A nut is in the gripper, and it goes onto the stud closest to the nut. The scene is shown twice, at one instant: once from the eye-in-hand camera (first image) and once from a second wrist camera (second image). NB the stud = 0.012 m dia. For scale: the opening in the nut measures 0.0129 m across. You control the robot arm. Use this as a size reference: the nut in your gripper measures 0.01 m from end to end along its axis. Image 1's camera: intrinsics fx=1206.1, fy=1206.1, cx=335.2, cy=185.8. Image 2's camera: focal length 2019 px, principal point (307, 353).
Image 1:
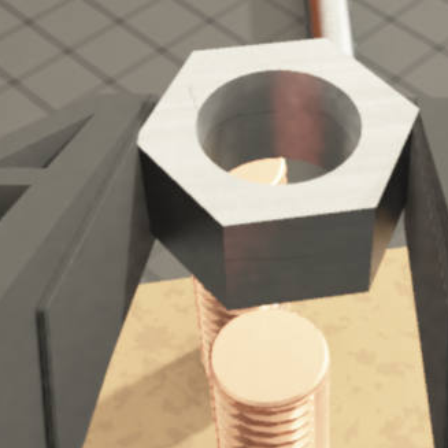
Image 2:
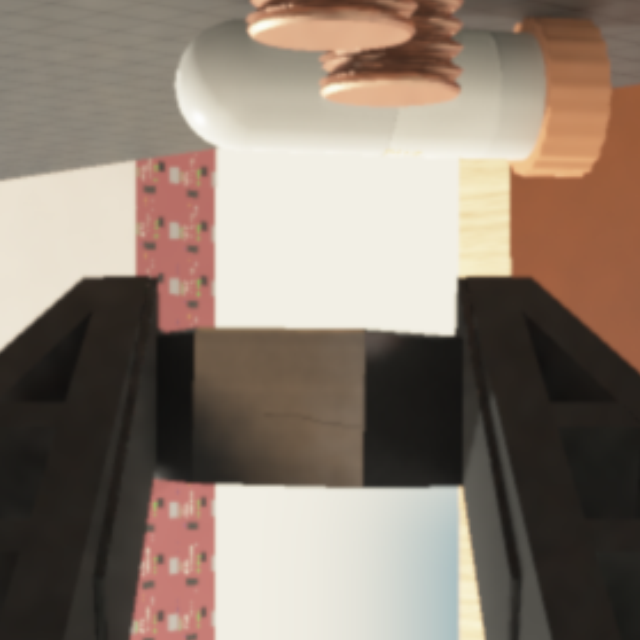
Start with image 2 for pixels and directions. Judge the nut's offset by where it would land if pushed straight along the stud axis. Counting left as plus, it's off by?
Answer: 2 mm
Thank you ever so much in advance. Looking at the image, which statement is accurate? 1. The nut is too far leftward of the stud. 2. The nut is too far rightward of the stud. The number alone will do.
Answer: 1
